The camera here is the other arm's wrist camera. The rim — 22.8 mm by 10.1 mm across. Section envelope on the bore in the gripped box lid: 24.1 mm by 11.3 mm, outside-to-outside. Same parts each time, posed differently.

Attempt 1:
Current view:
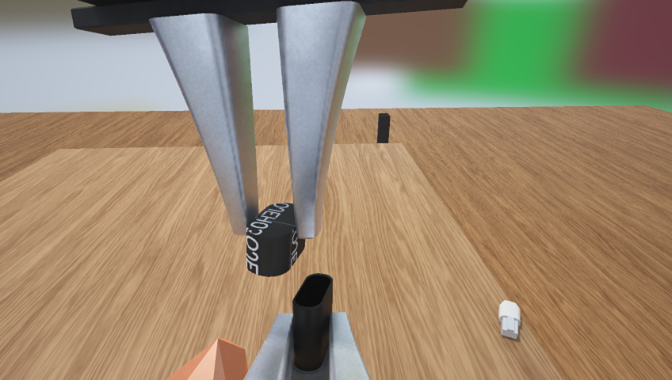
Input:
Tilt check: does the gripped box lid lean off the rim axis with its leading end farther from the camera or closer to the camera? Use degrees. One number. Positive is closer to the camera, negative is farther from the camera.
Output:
-4
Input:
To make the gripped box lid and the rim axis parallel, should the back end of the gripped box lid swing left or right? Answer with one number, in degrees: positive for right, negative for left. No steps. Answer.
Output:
-4
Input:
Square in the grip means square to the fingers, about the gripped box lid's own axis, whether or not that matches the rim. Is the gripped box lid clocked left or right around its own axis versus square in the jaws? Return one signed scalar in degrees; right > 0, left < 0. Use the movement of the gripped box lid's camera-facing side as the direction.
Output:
-3
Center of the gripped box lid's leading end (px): [277, 255]
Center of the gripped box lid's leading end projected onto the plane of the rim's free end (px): [278, 280]
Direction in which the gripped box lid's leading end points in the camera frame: [-0.09, 0.93, 0.35]

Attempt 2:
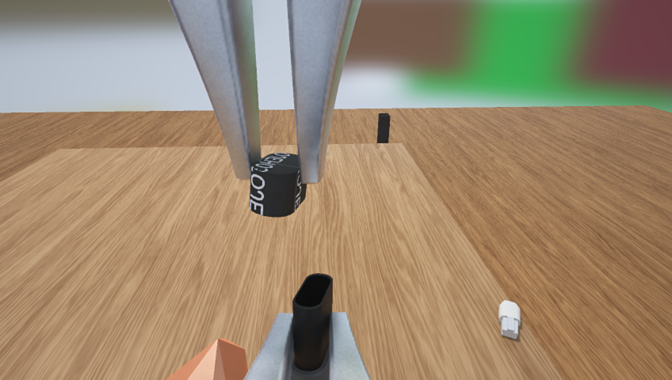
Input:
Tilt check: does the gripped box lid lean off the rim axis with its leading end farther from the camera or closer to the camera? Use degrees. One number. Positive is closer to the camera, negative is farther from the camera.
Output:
-3
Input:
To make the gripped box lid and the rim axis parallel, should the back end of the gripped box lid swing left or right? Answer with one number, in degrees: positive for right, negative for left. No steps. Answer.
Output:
-6
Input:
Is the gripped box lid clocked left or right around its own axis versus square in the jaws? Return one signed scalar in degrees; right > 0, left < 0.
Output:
0
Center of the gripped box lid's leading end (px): [279, 202]
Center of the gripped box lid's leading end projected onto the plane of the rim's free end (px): [281, 274]
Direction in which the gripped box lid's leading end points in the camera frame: [-0.12, 0.94, 0.32]

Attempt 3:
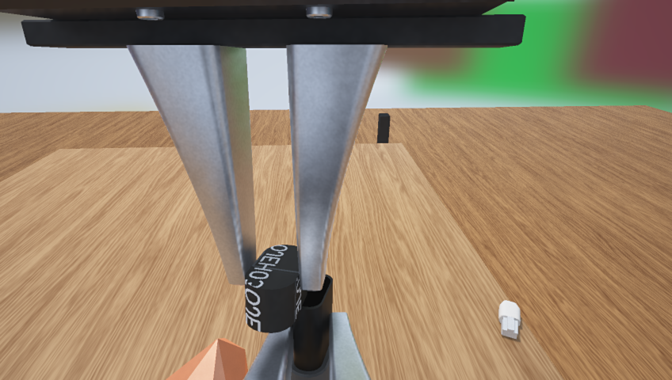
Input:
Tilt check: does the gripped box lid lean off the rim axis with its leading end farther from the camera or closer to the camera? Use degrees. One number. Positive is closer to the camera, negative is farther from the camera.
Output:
-1
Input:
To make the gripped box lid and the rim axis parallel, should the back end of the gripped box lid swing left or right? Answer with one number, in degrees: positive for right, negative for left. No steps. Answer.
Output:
-2
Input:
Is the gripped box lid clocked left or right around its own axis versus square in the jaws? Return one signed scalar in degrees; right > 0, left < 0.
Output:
-3
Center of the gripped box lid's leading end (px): [278, 304]
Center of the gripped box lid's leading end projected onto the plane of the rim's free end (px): [278, 305]
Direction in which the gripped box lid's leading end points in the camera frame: [-0.06, 0.95, 0.30]

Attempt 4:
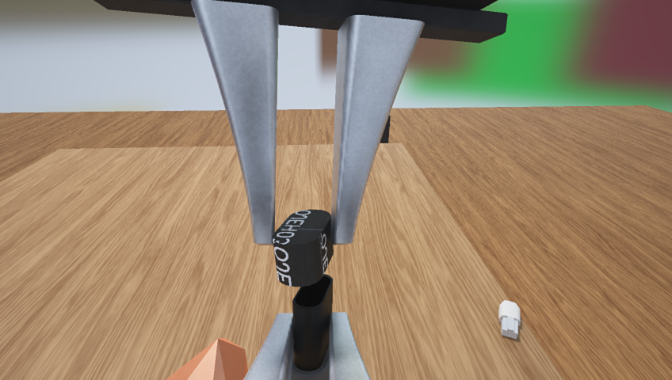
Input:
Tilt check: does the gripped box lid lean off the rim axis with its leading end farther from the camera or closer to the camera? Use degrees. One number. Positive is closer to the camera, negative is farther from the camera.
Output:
-1
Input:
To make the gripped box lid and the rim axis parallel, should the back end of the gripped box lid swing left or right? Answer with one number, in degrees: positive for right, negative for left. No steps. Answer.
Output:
4
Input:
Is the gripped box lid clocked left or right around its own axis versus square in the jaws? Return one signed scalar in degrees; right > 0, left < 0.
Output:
-21
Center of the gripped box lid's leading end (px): [307, 264]
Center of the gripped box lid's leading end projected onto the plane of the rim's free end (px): [307, 288]
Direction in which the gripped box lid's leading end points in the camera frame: [0.06, 0.95, 0.32]

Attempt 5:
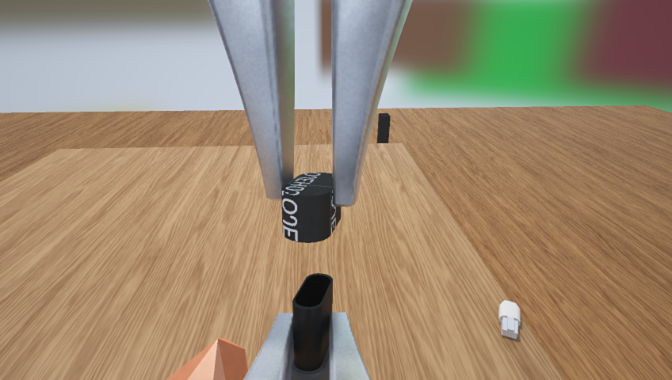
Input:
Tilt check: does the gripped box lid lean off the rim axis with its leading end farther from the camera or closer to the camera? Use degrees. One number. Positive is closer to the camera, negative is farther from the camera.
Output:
0
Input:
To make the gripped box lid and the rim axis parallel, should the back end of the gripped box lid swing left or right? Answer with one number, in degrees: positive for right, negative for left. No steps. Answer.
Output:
0
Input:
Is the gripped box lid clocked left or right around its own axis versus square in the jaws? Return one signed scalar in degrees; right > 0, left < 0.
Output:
0
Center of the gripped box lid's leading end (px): [313, 225]
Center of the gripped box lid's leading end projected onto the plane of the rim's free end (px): [313, 289]
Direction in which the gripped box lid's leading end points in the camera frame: [-0.01, 0.96, 0.29]

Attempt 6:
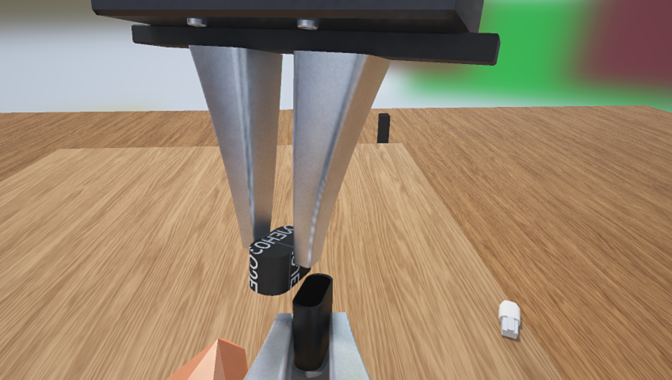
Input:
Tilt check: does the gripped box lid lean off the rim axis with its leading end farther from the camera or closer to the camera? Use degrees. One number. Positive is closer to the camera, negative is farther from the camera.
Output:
-1
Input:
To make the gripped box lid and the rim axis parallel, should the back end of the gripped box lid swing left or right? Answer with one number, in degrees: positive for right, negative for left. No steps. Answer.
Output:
-3
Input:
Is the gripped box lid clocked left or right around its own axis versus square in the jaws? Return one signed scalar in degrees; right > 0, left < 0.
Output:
0
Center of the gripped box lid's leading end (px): [281, 275]
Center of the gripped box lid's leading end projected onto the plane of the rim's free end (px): [282, 277]
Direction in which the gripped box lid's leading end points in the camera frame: [-0.08, 0.95, 0.30]

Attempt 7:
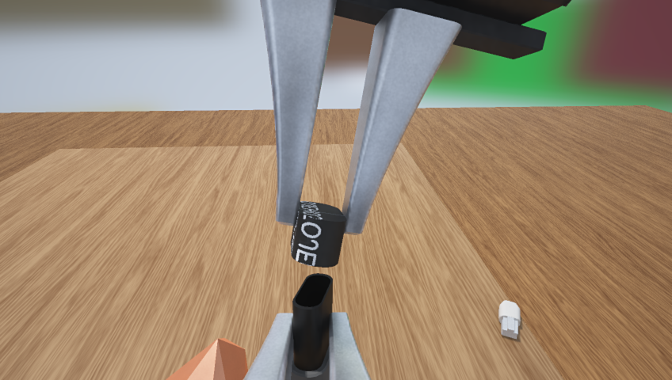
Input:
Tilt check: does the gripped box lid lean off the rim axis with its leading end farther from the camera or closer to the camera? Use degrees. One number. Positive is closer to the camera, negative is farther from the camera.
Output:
9
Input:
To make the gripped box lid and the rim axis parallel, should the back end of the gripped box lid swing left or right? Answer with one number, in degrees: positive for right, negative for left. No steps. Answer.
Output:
-10
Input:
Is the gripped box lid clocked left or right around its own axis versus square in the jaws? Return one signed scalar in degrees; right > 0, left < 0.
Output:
0
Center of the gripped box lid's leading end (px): [313, 252]
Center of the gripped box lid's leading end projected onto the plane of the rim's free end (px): [313, 290]
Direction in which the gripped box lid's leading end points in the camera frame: [-0.18, 0.97, 0.13]

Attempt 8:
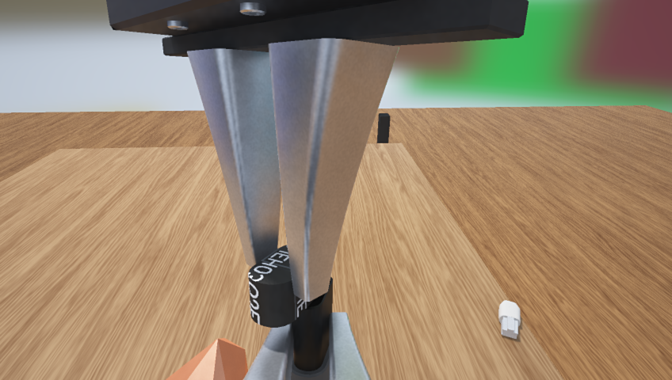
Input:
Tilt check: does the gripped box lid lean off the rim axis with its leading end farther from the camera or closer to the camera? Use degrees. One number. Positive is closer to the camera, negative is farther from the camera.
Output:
0
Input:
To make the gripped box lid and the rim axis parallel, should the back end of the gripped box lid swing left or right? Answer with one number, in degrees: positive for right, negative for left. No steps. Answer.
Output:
0
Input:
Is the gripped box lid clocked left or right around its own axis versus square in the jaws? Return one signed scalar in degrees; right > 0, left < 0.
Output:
20
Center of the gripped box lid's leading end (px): [287, 301]
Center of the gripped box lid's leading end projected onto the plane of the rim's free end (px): [287, 302]
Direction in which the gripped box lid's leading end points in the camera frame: [-0.02, 0.96, 0.29]
